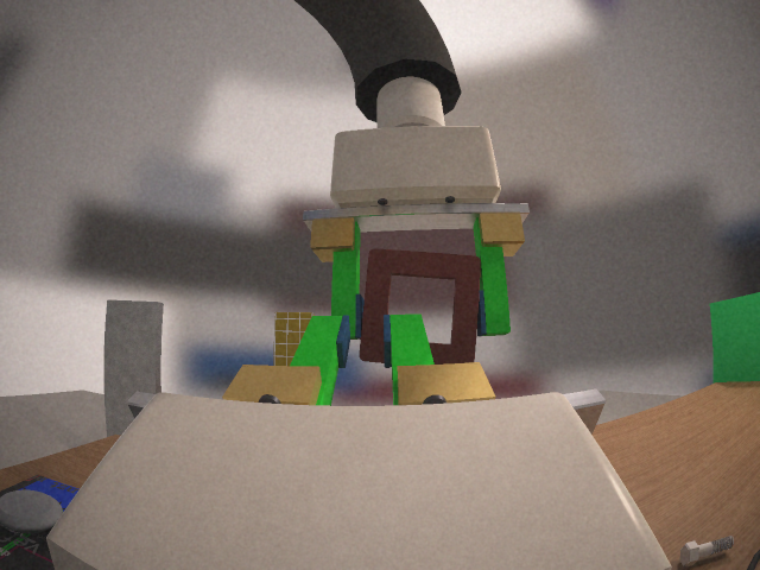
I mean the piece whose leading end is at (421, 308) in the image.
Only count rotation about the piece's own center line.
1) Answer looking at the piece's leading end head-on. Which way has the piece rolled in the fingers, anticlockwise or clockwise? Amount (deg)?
Clockwise, 6°

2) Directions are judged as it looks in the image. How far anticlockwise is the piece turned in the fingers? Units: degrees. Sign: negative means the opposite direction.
-6

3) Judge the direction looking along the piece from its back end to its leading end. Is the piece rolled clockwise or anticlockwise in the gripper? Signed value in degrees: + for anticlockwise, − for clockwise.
6

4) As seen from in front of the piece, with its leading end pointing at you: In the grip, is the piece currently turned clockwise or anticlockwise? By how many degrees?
Clockwise, 6°
